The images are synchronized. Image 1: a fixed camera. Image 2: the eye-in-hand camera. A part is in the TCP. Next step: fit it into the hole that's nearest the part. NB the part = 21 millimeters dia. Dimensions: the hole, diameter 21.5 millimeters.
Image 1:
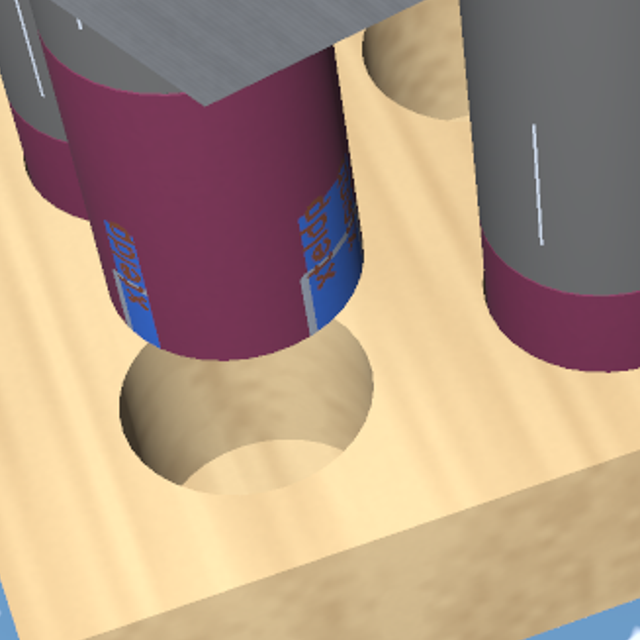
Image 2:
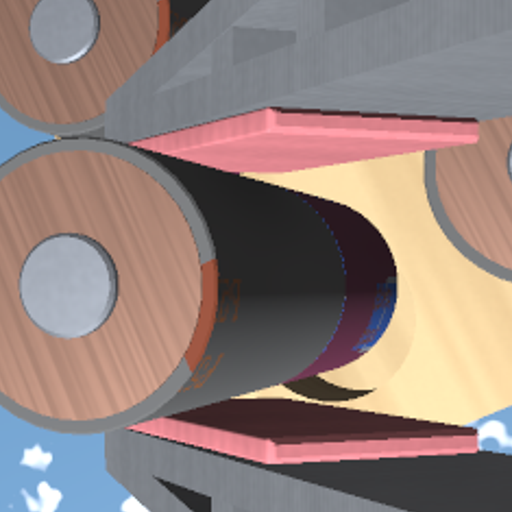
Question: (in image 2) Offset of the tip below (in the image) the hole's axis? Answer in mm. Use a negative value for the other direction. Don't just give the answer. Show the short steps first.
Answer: Tip at (308, 285), hole at (329, 318)
Gap along the axis ≈ 11.4 mm
Pushed straight in, it lands at (329, 285)
Its miss has a component of 33.0 px toward the top of the picture
Scale that way ≈ 7.78 px/mm
Offset = 33.0 / 7.78 = 4.2 mm
Final answer: -4.2
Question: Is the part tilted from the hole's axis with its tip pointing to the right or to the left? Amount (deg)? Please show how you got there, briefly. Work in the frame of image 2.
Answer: Tip at (308, 285)
50 mm back along its center line: (168, 285)
If it were straight, that would be at (168, 285)
The difference has a component of 0.0 px to the right
At about 11.25 px/mm, that's 0.0 / 11.25 = 0.0 mm
Its rear end leans asin(0.0 / 50) = 0° that way
Final answer: 0 degrees
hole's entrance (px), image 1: (246, 393)
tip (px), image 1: (236, 265)
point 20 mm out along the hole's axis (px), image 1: (211, 231)
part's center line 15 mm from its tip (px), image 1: (209, 135)
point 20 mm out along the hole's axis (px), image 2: (290, 322)
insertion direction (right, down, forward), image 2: [0.45, 0.00, 0.89]
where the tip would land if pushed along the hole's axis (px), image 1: (255, 355)
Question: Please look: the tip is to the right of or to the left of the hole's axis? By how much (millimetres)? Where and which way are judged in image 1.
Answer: right, 1.4 mm
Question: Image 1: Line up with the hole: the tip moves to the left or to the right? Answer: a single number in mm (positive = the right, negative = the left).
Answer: -1.4
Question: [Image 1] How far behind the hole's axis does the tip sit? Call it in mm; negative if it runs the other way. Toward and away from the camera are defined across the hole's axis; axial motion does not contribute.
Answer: 4.0
